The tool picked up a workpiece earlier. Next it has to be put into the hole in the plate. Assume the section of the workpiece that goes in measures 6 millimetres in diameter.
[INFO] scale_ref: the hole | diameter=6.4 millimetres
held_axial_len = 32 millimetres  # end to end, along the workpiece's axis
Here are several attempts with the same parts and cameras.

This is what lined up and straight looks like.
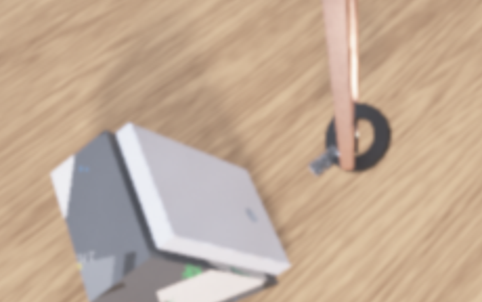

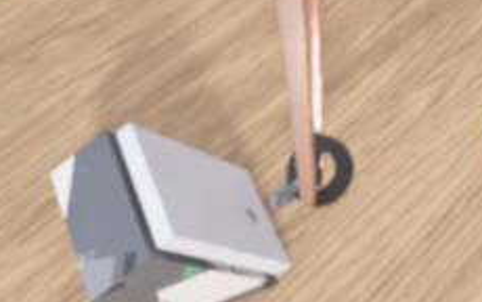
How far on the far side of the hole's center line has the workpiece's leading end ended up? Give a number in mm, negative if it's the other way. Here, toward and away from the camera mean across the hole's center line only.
-10

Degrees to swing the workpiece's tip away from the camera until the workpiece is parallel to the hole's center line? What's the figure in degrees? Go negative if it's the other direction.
0

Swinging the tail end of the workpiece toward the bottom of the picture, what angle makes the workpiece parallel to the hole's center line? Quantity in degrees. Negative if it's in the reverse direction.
0

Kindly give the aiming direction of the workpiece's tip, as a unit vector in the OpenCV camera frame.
[-0.77, 0.59, 0.26]

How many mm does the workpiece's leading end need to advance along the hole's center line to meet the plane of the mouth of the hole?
14 mm

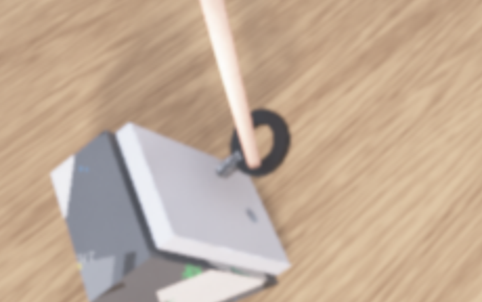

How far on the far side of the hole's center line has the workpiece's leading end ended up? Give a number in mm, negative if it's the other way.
-1

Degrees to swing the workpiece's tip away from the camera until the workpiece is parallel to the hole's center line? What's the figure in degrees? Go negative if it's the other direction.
-5

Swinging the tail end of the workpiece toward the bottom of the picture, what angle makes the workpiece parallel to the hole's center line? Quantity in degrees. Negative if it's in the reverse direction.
0

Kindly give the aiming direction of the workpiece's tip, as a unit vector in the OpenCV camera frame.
[-0.75, 0.58, 0.34]

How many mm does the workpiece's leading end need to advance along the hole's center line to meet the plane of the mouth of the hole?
0 mm

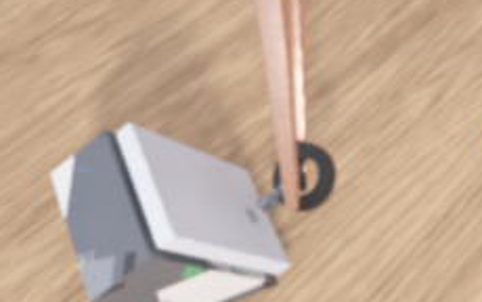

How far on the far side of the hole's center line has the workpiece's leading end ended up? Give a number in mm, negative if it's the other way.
0

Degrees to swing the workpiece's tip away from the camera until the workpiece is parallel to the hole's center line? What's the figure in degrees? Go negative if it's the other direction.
0

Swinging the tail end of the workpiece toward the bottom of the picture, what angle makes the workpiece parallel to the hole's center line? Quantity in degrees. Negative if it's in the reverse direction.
0

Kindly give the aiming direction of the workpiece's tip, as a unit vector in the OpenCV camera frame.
[-0.76, 0.59, 0.26]

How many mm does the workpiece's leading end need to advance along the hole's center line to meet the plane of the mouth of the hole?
5 mm
